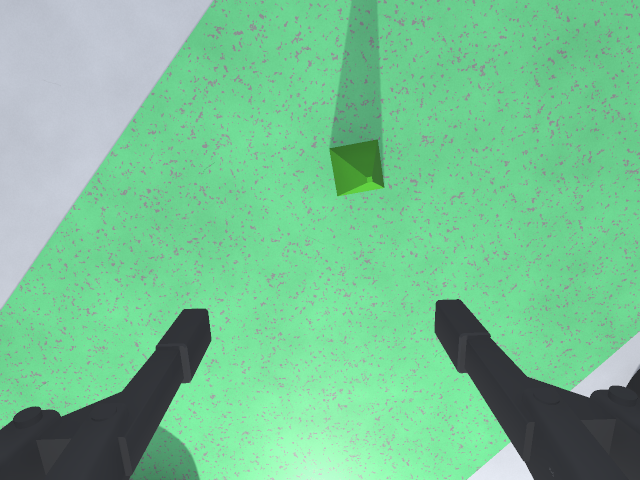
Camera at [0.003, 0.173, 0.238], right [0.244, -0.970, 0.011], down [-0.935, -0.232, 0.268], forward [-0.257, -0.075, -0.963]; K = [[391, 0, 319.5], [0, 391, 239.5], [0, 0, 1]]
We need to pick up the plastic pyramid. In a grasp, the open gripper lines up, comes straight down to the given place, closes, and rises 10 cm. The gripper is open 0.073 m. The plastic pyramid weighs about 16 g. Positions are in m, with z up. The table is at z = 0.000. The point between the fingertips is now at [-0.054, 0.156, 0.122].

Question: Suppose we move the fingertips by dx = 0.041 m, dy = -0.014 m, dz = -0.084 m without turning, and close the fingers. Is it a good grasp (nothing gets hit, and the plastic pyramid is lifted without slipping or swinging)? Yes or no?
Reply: Yes

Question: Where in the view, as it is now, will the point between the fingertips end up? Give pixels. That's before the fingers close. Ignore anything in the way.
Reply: [365, 178]

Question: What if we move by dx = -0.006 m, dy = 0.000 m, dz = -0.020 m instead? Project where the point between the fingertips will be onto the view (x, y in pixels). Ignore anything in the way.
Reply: [317, 310]

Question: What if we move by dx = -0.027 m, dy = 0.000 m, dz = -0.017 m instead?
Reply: [304, 362]

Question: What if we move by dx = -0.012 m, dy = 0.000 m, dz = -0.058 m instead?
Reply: [314, 285]

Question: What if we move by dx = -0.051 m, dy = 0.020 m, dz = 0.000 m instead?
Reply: [233, 434]
